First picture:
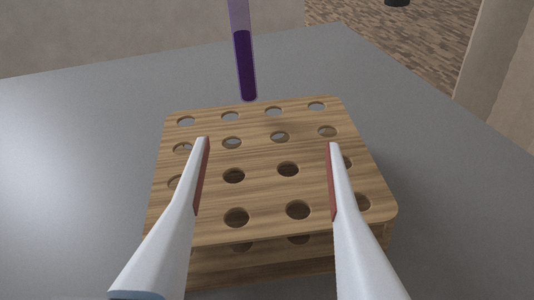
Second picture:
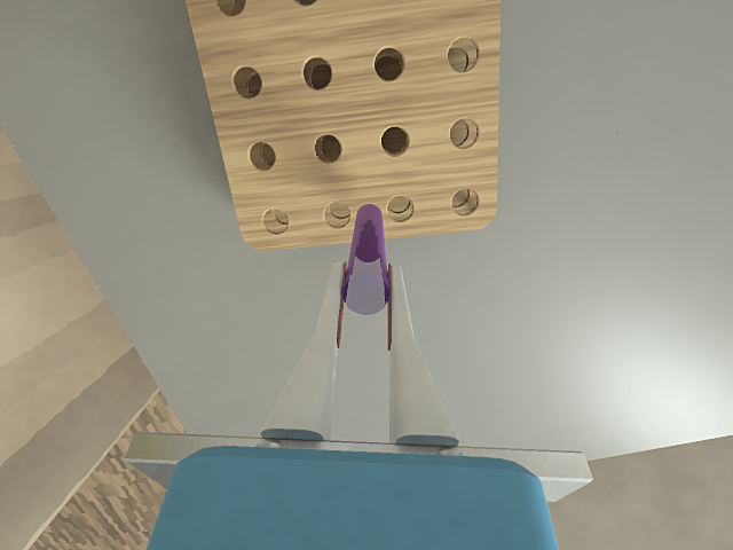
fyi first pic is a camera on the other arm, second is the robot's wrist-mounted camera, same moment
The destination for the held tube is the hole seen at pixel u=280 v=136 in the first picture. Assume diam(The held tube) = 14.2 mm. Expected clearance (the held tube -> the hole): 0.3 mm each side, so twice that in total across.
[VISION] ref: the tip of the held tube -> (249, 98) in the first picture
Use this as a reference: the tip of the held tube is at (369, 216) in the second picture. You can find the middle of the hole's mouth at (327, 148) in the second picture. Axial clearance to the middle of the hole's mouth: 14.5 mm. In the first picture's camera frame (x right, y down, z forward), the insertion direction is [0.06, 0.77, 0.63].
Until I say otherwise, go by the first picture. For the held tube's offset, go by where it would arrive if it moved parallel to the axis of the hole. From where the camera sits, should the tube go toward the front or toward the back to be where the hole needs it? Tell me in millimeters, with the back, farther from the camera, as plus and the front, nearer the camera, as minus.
-34.9 mm
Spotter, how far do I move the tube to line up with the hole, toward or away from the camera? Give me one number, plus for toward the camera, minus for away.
+34.9 mm
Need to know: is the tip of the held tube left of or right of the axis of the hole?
Left
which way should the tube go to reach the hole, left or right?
right
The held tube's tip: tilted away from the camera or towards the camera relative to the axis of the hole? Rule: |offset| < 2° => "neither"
neither
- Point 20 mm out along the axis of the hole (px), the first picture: (279, 114)
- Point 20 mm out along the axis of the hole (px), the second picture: (322, 151)
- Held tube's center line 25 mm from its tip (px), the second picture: (368, 229)
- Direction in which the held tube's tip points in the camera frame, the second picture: [0.02, -0.39, 0.92]
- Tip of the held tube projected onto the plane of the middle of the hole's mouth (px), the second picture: (370, 210)
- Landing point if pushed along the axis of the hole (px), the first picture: (250, 113)
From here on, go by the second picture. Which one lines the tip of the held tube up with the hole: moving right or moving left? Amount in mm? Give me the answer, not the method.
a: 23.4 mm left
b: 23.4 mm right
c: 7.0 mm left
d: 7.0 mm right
a
